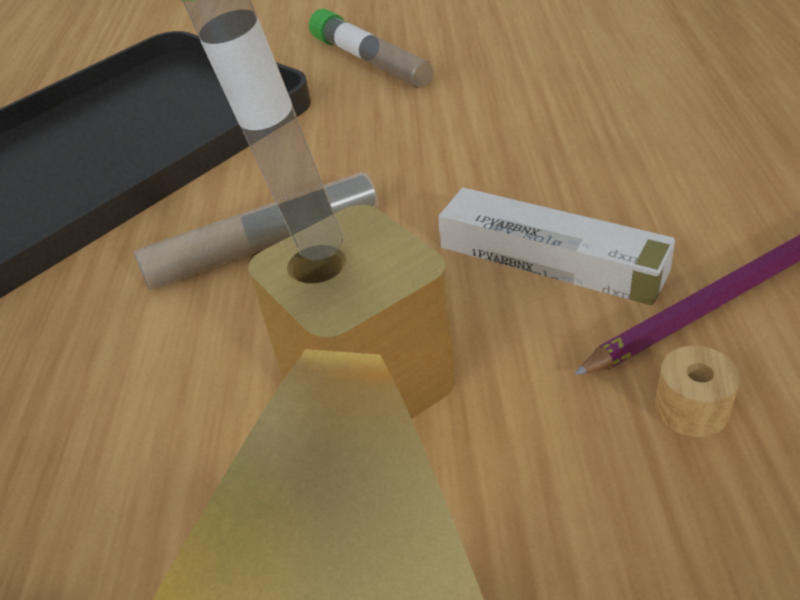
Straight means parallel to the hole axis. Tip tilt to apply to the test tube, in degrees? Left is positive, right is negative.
+8.1°
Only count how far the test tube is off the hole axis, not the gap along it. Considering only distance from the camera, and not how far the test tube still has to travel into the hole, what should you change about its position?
Move it closer to the camera
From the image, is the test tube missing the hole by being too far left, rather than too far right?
No
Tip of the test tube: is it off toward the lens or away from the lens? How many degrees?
Away from the lens, 4.3°
